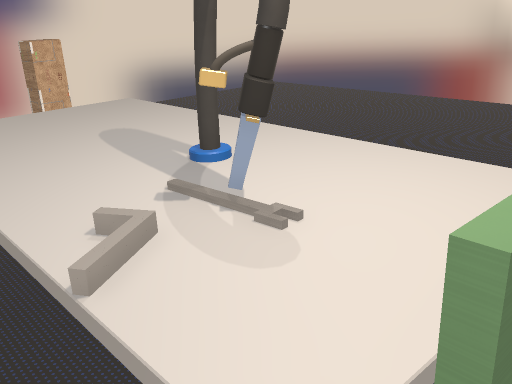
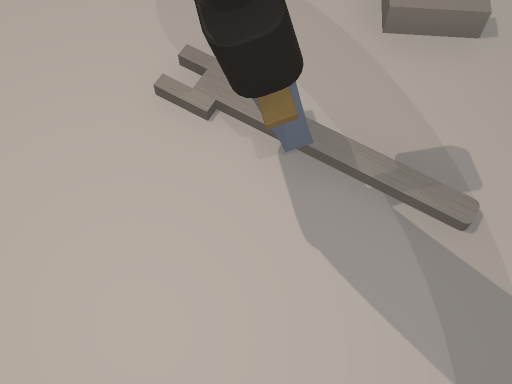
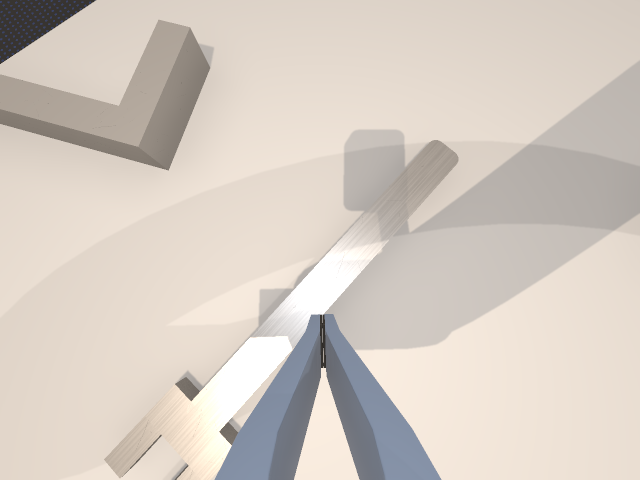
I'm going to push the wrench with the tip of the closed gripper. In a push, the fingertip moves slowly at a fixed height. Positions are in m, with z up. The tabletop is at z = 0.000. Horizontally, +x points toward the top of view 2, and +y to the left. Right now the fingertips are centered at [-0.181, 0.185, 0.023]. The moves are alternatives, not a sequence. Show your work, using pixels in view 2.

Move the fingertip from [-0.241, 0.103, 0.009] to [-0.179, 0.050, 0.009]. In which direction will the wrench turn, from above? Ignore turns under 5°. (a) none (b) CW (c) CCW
Center of mass: [299, 132]
Path: [409, 220] to [467, 148]
Looking along the push, its line passes 0.111 m right of the center of mass.
Pushing on the right turns it counterclockwise.
Answer: c

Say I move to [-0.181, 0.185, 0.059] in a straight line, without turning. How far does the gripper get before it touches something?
Path of the gripper's tip: [297, 140] to [300, 114]
Height above the table: 0.023 m to 0.059 m
Nothing is in the way.
Answer: All the way

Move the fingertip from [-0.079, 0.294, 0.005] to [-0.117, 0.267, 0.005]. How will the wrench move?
Center of mass: [299, 132]
Path: [165, 50] to [195, 86]
Looking along the push, its line passes 0.043 m right of the center of mass.
The fingertip meets that side 43° from head-on, so it slides along it, and the force ends up near the center of mass.
Answer: It slides along with almost no turn.

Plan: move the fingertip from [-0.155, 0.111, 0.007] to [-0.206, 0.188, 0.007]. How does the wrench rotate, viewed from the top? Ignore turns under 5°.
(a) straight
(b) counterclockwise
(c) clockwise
Center of mass: [299, 132]
Path: [387, 124] to [293, 180]
Looking along the push, its line passes 0.033 m left of the center of mass.
Pushing on the left turns it clockwise.
Answer: c

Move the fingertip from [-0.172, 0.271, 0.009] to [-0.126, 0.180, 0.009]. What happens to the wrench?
Center of mass: [299, 132]
Path: [186, 140] to [300, 92]
Looking along the push, its line passes 0.031 m left of the center of mass.
Pushing on the left turns it clockwise.
Answer: It slides, and turns clockwise by about 20° (seen from above).
